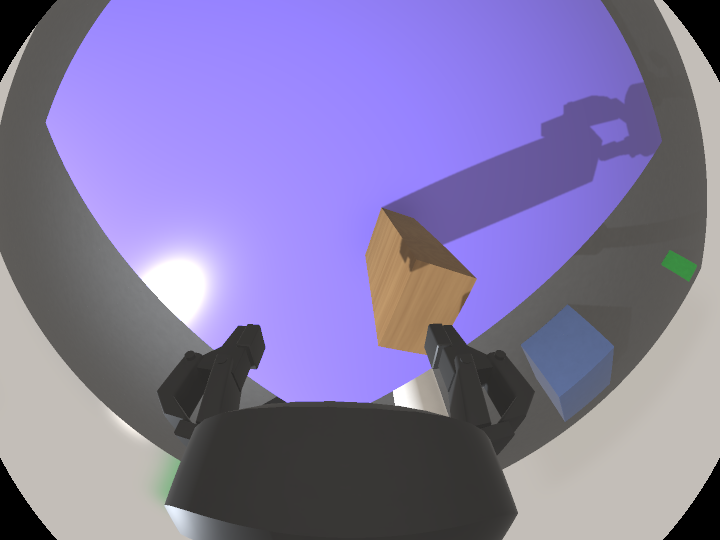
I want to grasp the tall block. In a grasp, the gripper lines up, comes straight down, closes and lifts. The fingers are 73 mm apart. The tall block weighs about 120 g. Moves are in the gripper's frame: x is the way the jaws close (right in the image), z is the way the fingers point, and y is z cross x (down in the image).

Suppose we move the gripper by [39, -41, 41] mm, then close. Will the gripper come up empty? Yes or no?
Yes

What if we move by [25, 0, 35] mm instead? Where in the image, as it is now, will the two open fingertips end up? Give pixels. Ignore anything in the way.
[323, 298] and [450, 296]

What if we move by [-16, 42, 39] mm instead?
[269, 348] and [378, 349]

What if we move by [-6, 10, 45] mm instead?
[277, 303] and [395, 303]

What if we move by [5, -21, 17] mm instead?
[276, 279] and [433, 278]
